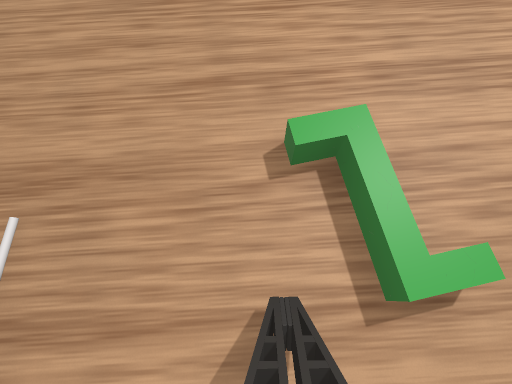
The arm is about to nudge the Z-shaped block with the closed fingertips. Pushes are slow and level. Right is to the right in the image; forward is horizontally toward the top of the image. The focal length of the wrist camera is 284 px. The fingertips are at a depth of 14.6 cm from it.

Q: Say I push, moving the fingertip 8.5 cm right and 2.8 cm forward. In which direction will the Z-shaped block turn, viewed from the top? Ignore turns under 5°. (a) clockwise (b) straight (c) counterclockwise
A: c

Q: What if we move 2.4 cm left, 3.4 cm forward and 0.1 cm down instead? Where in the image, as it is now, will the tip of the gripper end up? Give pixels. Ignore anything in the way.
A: [239, 243]

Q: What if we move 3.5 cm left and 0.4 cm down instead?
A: [216, 308]

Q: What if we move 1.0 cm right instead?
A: [303, 309]
